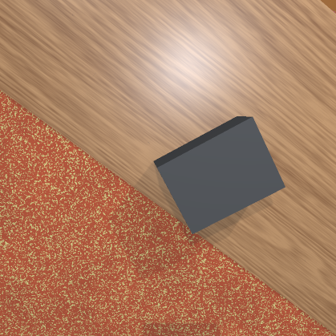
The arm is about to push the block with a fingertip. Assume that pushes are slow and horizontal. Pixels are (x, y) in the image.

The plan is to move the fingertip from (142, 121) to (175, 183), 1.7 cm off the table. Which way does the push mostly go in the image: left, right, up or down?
down

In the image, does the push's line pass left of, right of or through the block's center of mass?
Left of it

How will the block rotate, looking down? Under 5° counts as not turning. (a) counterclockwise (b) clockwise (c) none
a
